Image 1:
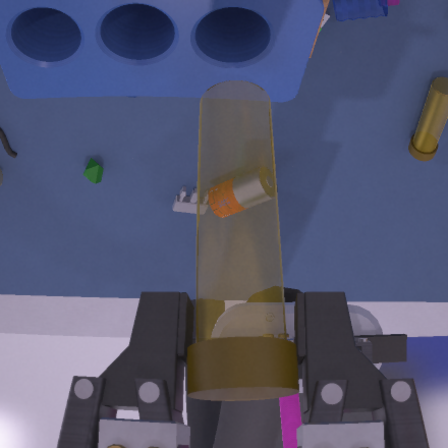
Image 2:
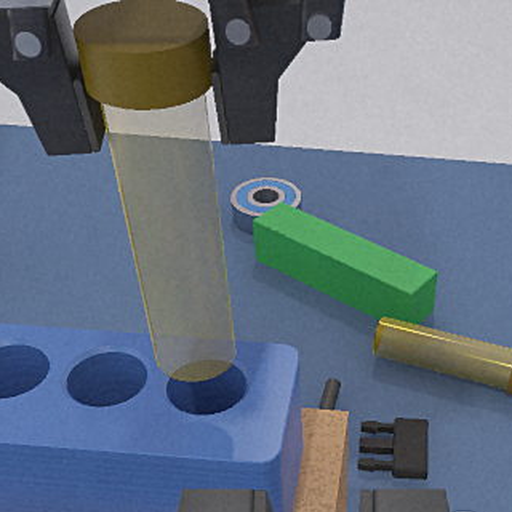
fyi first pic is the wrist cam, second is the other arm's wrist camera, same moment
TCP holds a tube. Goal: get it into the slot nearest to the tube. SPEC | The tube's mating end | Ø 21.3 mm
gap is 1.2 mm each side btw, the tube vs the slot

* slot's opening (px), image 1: [232, 39]
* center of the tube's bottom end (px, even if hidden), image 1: [235, 102]
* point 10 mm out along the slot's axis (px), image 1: [233, 60]
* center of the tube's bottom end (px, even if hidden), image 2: [196, 356]
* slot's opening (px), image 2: [206, 382]
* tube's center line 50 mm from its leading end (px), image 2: [168, 189]
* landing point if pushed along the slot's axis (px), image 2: [204, 406]
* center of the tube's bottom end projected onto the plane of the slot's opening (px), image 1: [234, 60]
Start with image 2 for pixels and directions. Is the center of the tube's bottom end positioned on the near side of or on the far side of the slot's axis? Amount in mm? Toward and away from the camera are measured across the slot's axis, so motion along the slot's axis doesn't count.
near side, 9 mm
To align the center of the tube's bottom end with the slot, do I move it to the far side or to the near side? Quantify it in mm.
far side, 9 mm
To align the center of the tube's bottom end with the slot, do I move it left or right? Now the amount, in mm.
right, 1 mm
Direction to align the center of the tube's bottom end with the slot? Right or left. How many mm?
right, 1 mm
